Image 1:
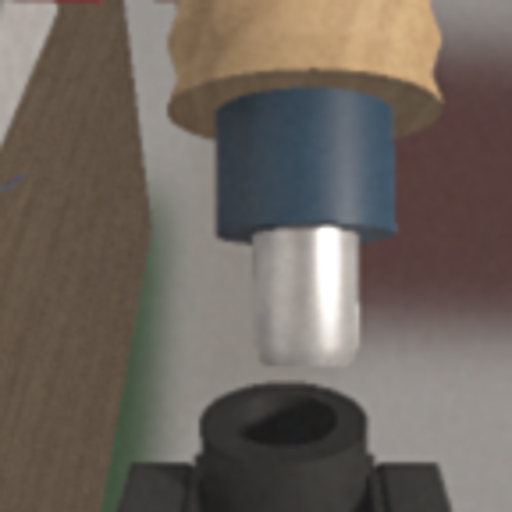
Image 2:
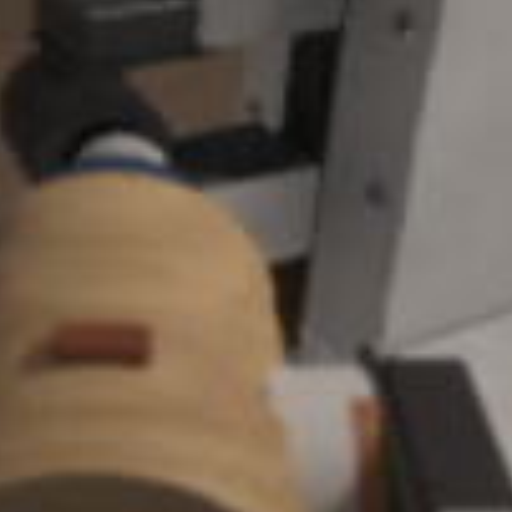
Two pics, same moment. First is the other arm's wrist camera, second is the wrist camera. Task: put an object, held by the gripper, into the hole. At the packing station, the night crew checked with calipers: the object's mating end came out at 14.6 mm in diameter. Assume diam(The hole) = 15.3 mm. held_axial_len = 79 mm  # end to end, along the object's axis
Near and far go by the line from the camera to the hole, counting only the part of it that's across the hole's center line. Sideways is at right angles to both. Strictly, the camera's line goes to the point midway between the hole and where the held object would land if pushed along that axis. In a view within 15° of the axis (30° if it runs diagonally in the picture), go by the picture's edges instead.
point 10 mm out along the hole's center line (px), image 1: (283, 352)

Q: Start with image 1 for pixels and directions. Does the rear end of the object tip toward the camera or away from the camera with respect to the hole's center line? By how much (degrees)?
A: away, 22.0°

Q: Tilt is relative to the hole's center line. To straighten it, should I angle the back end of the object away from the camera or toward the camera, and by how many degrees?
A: Toward the camera, 22.0 degrees
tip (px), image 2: (120, 170)
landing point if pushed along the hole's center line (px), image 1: (306, 416)
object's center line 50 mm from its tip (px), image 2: (108, 395)
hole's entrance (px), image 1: (283, 418)
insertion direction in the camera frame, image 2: [-0.35, -0.40, 0.85]

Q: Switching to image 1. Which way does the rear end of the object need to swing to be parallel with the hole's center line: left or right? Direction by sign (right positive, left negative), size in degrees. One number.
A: 0.4
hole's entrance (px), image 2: (104, 163)
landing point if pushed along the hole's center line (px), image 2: (102, 146)
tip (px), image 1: (306, 365)
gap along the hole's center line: 8 mm

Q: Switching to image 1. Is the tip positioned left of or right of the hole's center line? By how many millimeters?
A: right, 3 mm

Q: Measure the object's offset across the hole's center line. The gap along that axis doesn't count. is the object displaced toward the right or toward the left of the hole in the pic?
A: toward the right

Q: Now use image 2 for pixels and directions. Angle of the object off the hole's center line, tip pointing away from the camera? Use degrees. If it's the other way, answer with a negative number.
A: 12.5
